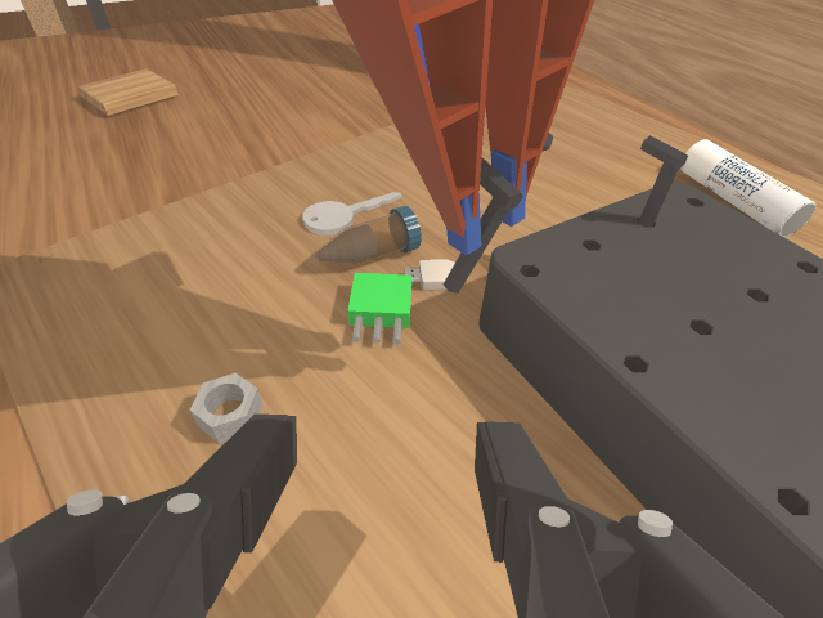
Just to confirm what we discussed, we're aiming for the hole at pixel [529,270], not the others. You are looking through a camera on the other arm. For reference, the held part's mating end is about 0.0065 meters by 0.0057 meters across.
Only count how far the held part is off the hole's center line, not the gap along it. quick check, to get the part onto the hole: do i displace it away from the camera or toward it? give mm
away from the camera, 25.6 mm

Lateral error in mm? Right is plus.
-24.4 mm

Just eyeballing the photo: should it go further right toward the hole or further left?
It should go further right.

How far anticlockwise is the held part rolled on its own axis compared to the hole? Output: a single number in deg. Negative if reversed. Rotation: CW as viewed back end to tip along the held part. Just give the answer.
7

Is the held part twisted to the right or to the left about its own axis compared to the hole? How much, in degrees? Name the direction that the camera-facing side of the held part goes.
7° right

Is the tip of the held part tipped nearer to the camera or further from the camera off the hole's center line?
Nearer

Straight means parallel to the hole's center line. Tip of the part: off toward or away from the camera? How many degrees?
Toward, 6°
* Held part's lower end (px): (451, 287)
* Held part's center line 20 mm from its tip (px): (479, 239)
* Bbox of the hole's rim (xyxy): [519, 264, 539, 276]
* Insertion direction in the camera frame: [-0.03, 0.71, 0.71]
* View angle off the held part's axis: 54°
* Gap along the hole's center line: 8.4 mm
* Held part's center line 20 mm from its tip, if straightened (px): (457, 236)
